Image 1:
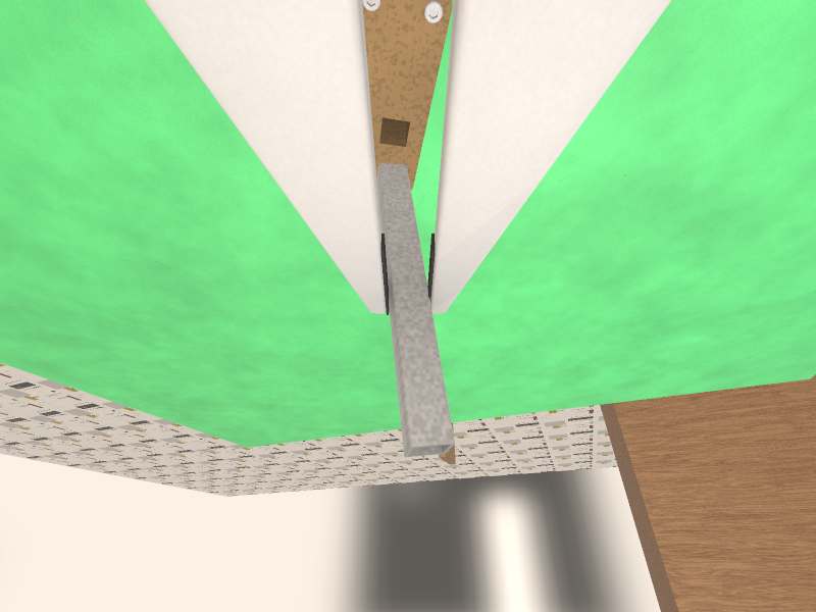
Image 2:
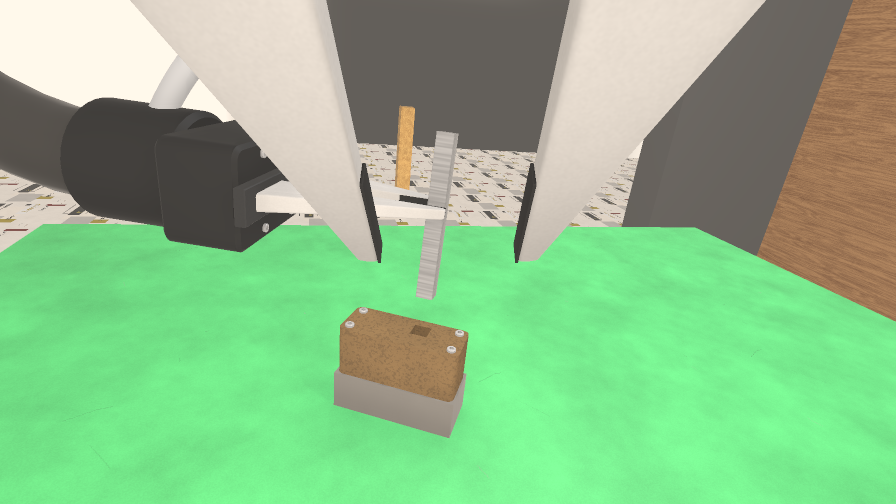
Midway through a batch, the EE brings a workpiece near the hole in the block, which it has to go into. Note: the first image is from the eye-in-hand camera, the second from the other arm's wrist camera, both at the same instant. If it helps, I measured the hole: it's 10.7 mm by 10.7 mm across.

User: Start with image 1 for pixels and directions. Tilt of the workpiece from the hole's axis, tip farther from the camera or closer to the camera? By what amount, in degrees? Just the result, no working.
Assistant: 1.2° closer
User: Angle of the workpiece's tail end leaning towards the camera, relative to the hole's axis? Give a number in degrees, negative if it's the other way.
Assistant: -1.2
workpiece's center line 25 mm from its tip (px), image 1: [398, 226]
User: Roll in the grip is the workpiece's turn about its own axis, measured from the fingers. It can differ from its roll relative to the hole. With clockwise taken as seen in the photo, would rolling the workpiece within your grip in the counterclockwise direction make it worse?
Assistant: No
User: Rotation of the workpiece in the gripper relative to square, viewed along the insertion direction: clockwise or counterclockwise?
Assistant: Clockwise
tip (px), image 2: [425, 295]
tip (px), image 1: [391, 175]
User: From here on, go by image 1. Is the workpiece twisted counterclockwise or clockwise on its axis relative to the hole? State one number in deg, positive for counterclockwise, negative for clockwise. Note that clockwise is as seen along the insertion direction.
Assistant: 1.2
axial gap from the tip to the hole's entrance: 24.9 mm
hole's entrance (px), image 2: [420, 330]
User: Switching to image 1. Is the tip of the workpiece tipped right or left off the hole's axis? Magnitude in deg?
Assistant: 6.3° left
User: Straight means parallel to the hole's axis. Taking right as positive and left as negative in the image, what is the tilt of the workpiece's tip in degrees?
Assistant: -6.3°
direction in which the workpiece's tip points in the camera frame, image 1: [-0.11, -0.84, 0.54]
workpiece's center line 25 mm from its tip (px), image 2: [431, 255]
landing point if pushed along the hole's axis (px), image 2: [422, 331]
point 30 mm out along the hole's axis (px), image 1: [393, 182]
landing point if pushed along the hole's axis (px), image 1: [392, 135]
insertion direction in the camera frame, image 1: [0.00, -0.83, 0.56]
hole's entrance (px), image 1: [394, 132]
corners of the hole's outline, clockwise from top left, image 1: [382, 117], [410, 122], [405, 147], [379, 143]
